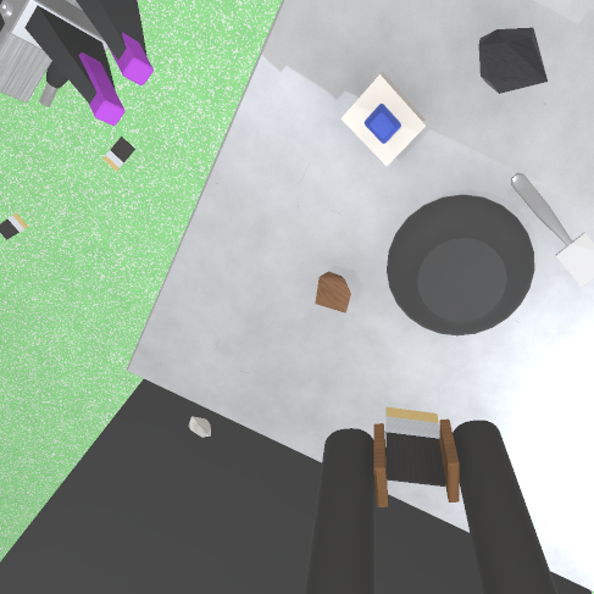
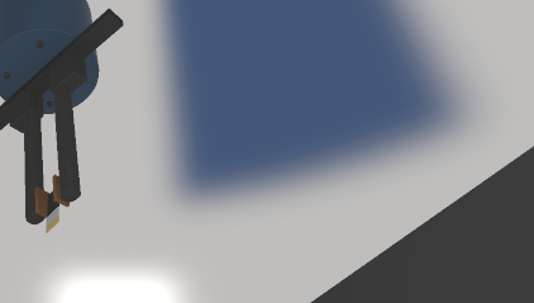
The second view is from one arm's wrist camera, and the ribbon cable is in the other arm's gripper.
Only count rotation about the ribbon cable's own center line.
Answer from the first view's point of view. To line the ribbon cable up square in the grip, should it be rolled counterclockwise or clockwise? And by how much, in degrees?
counterclockwise, 12.5 degrees

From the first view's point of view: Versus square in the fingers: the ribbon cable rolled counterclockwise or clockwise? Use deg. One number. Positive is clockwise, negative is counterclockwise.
12.5

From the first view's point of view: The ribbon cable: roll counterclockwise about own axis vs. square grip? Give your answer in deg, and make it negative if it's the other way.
-12.5

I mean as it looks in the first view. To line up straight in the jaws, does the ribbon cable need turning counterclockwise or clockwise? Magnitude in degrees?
counterclockwise, 12.5 degrees
